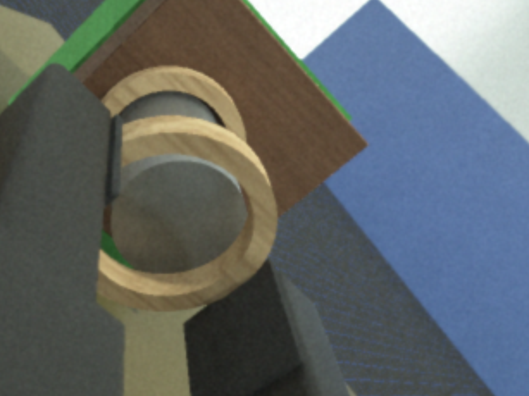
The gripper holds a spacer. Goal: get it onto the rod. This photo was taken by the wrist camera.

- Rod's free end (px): (179, 223)
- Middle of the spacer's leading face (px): (166, 209)
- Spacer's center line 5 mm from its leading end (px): (168, 226)
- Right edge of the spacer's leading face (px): (270, 195)
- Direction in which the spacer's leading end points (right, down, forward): [-0.02, -0.56, 0.83]
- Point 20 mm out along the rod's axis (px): (189, 285)
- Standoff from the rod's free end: 4.5 mm
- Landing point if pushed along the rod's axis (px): (164, 198)
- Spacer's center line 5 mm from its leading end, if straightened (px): (168, 223)

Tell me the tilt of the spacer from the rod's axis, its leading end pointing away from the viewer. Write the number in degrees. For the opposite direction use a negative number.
-6

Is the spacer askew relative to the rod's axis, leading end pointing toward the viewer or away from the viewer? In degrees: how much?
Toward, 6°

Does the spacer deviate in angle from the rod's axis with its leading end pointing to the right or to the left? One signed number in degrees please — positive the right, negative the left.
1

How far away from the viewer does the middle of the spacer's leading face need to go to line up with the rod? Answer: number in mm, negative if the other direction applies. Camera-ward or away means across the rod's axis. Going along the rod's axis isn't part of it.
5.5

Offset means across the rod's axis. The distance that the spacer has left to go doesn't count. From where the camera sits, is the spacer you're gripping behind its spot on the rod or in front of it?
In front

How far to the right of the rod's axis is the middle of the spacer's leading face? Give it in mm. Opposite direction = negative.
-1.8

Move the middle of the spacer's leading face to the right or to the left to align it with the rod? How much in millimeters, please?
Right, 1.8 mm
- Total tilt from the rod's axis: 6°
